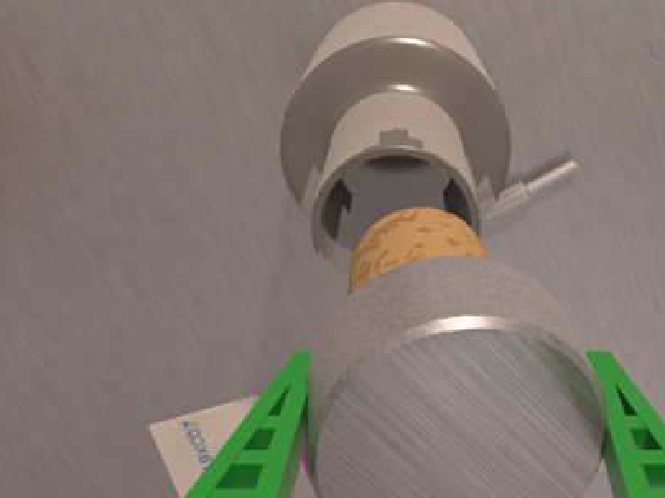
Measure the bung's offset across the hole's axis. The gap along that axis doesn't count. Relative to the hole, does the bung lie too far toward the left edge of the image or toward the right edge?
It lies too far toward the right edge.
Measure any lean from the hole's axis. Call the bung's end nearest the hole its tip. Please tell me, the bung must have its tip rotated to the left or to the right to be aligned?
To the right.
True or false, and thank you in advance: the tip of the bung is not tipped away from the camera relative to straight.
True
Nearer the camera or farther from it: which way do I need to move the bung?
Nearer the camera.
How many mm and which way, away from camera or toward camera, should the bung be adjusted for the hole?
4 mm toward the camera.
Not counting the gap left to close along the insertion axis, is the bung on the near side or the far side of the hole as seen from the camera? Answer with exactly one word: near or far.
far
